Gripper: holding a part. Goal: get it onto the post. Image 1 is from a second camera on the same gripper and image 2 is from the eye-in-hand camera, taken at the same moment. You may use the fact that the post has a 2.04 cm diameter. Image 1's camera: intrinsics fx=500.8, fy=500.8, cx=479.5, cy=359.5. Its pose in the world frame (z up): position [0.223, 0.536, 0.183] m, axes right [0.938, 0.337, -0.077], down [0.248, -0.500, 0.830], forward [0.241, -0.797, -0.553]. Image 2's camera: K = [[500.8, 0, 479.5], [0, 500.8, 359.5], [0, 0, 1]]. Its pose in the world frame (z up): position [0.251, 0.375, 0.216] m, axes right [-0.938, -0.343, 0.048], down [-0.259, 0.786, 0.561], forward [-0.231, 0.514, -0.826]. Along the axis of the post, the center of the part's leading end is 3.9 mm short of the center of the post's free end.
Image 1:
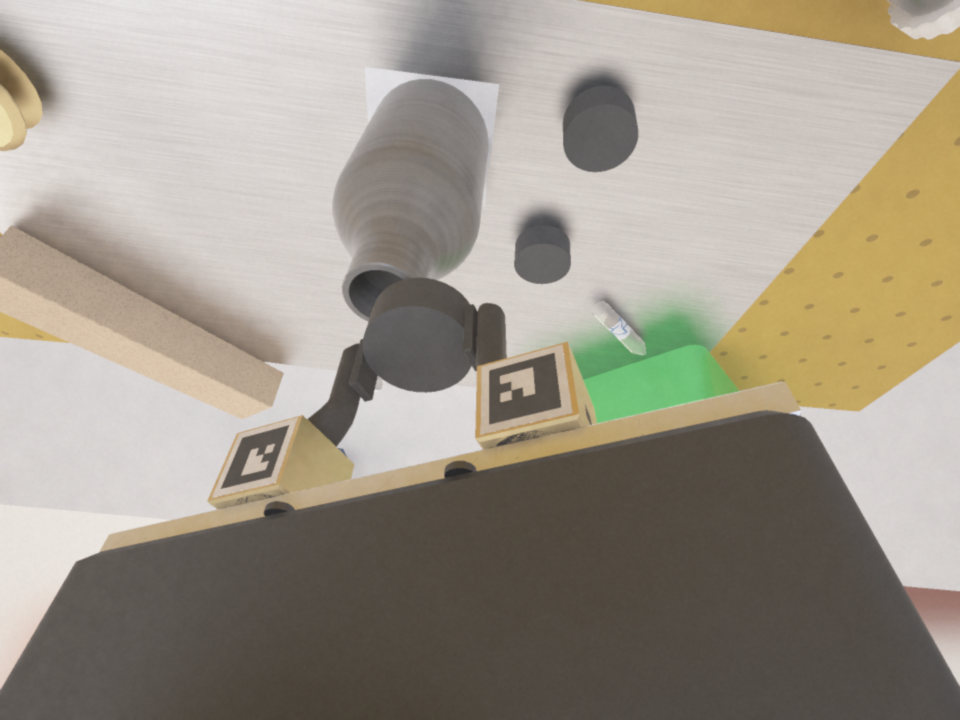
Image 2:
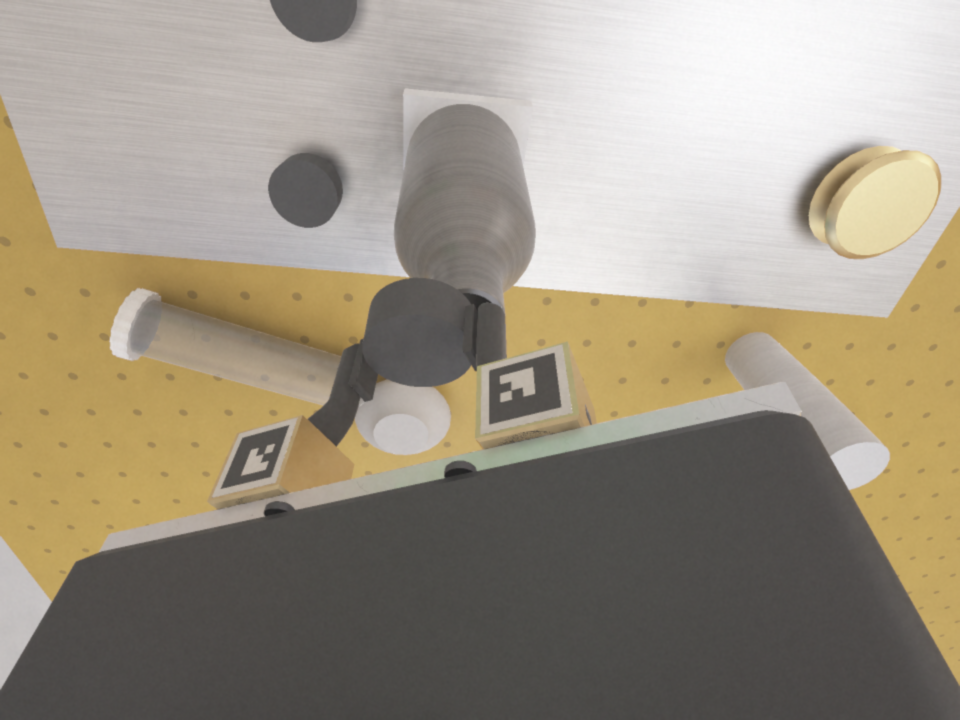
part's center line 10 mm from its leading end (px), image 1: [419, 346]
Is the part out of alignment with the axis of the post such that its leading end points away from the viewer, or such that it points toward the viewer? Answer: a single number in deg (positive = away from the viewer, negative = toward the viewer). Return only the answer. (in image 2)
-5
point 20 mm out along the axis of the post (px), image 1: [364, 353]
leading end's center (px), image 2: [422, 316]
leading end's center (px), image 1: [424, 321]
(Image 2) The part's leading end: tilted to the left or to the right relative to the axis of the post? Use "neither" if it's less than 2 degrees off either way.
neither
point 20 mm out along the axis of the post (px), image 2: [467, 374]
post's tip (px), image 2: [466, 318]
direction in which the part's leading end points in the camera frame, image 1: [0.04, -0.65, 0.76]
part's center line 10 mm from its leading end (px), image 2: [419, 346]
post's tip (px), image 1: [381, 297]
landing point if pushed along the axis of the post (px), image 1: [426, 311]
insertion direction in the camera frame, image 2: [-0.03, -0.70, 0.71]
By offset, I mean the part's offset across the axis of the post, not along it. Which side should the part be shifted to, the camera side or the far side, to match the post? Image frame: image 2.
The far side, 3.4 mm.
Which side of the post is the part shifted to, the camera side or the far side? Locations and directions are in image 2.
The camera side, 3.4 mm.
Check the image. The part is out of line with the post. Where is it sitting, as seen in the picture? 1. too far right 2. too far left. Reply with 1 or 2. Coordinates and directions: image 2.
2
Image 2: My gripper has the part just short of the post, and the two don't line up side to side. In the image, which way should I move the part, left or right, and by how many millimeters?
Right, 11.3 mm
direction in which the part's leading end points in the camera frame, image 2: [-0.01, -0.77, 0.64]
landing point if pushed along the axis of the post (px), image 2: [423, 307]
